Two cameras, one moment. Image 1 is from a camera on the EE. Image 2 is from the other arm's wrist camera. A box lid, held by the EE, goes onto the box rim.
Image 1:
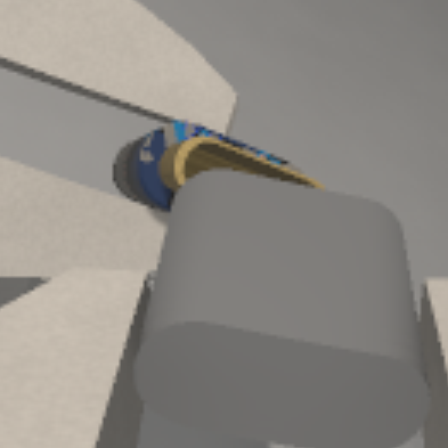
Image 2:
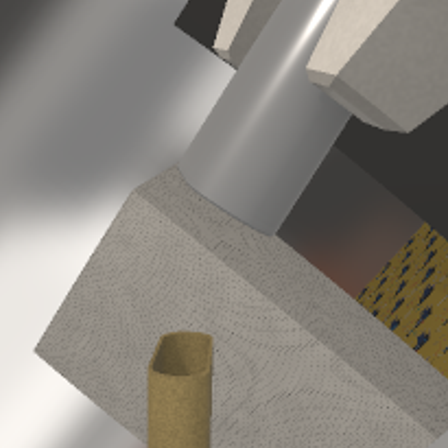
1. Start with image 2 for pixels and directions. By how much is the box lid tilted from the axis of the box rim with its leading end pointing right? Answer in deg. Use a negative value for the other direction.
-31
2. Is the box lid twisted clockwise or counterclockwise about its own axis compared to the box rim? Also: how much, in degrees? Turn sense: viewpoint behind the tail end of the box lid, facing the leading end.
counterclockwise, 11°
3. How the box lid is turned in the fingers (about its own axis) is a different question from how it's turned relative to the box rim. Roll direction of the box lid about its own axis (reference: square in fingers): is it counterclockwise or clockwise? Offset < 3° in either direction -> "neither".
clockwise
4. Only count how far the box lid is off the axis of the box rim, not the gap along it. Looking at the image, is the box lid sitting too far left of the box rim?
No
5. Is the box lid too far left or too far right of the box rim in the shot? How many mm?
Right, 5 mm
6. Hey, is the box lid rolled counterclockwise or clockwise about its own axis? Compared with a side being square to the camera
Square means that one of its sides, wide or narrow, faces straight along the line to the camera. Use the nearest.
counterclockwise
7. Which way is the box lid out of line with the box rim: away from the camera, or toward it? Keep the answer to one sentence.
It is out of line away from the camera.
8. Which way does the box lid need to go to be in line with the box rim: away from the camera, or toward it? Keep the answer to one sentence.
It needs to go toward the camera.
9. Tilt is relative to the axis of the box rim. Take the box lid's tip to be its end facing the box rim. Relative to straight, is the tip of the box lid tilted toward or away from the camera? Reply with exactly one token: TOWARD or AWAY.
AWAY
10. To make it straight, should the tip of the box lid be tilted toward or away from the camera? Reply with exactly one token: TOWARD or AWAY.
TOWARD
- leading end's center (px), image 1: (287, 230)
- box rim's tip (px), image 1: (252, 185)
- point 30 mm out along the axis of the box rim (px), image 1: (303, 187)
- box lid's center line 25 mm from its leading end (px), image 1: (283, 362)
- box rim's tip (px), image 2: (182, 352)
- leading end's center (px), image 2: (220, 199)
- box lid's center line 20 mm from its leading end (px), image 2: (298, 75)
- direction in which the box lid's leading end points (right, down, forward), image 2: [-0.52, 0.82, 0.22]
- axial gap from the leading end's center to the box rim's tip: 21 mm
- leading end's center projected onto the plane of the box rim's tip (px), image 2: (217, 349)
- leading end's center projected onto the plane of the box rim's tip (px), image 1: (253, 223)
